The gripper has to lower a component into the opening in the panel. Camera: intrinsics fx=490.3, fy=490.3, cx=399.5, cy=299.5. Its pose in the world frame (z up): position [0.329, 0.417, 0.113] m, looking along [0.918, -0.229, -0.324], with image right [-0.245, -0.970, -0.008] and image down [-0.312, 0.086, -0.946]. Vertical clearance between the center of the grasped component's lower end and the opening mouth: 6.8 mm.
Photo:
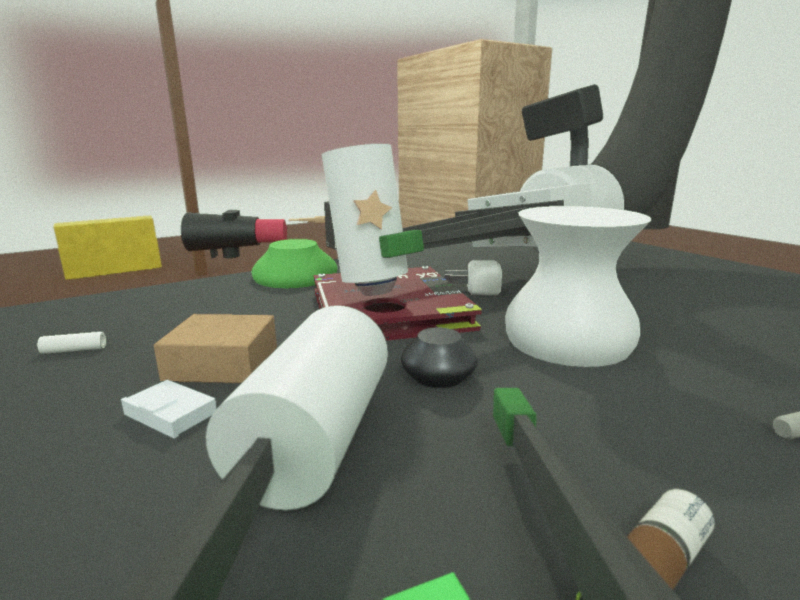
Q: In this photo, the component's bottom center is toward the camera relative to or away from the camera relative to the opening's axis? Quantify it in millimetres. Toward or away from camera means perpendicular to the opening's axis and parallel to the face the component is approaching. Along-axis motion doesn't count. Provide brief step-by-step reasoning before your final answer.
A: Bottom at (377, 292), opening at (384, 304)
Gap along the axis ≈ 6.8 mm
Pushed straight in, it lands at (377, 303)
Its miss has a component of 1.9 px away from the camera
Scale that way ≈ 0.54 px/mm
Offset = 1.9 / 0.54 = 3.5 mm
Answer: Away, 3.5 mm
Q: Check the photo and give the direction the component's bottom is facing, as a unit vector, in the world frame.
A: [-0.17, -0.09, -0.98]
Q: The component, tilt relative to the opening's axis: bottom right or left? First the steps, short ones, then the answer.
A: Bottom at (377, 292)
50 mm back along its center line: (365, 210)
If it were straight, that would be at (375, 210)
The difference has a component of 10.6 px left
At about 1.71 px/mm, that's 10.6 / 1.71 = 6.2 mm
Its top leans asin(6.2 / 50) = 7° that way, so its bottom points right
Answer: Right
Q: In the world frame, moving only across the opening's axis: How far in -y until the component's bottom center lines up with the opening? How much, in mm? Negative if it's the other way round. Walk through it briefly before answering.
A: Move right ≈ 4.1 mm, along [-0.20, -0.98, 0.00]
Move away from the camera ≈ -3.4 mm, along [0.98, -0.20, 0.00]
y: 4.1 × -0.98 + -3.4 × -0.2 = -3.3 mm
Answer: 3.3
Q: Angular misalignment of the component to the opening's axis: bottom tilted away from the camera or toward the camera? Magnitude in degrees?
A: Toward, 9°
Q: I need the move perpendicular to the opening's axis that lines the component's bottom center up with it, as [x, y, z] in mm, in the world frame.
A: [-4.2, -3.3, 0.0]
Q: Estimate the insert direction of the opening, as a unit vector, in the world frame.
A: [0.00, 0.00, -1.00]
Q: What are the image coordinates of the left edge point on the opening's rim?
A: (363, 305)
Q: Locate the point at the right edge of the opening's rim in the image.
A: (405, 304)
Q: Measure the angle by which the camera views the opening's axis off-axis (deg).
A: 71°
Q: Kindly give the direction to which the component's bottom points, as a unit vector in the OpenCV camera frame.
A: [0.14, 0.97, 0.18]
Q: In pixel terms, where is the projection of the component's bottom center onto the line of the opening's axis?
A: (384, 294)
